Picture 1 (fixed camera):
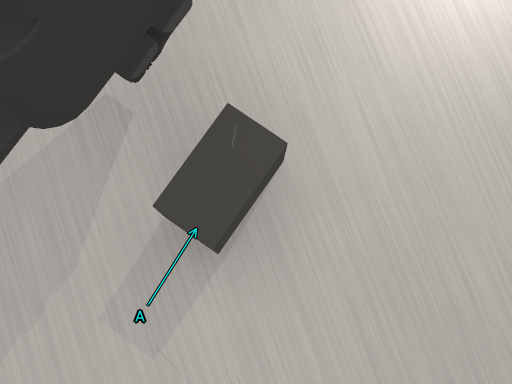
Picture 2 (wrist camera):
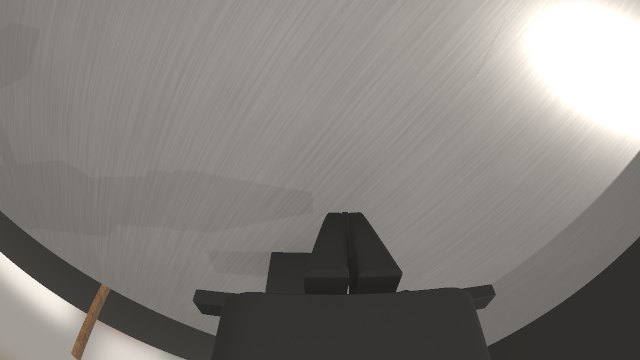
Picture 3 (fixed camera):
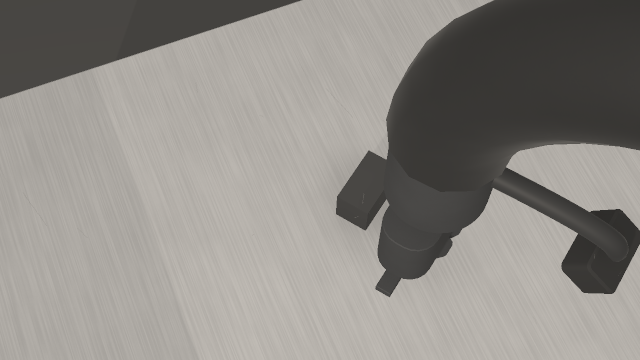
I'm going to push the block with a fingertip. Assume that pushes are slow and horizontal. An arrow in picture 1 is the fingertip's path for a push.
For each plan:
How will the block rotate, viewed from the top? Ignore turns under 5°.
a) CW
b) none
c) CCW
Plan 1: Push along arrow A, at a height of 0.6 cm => b
